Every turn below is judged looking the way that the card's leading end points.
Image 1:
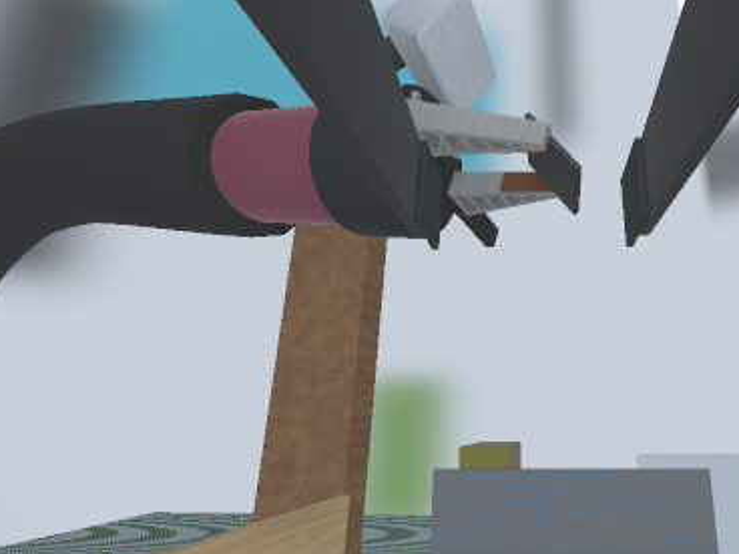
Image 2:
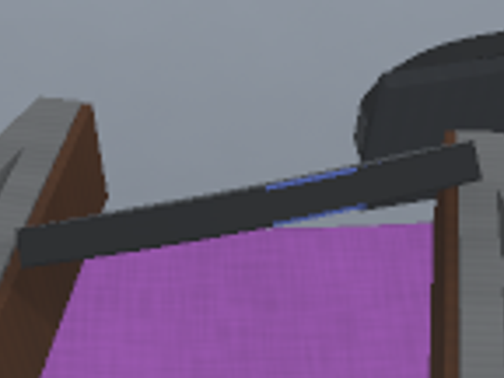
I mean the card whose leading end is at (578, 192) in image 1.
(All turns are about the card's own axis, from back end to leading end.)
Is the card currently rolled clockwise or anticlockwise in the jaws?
anticlockwise

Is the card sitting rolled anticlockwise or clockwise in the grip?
anticlockwise

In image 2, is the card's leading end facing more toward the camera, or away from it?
away
